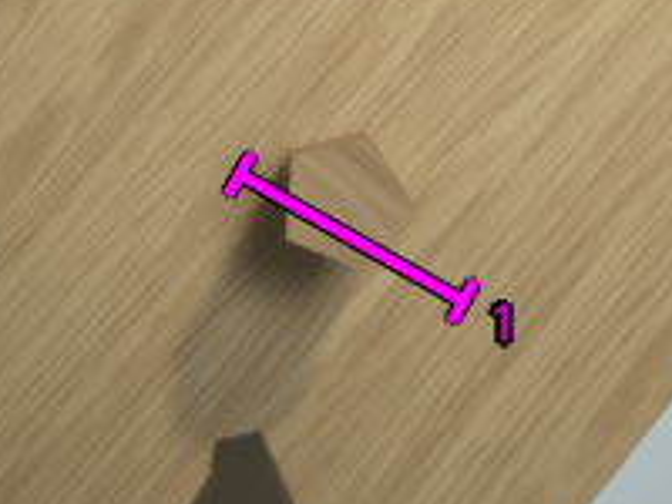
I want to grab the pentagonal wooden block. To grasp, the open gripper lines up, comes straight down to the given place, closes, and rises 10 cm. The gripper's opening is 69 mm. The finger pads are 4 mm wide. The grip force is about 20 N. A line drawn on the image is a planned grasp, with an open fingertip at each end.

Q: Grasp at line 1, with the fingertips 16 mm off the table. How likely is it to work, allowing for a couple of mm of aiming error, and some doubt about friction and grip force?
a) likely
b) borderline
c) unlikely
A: a
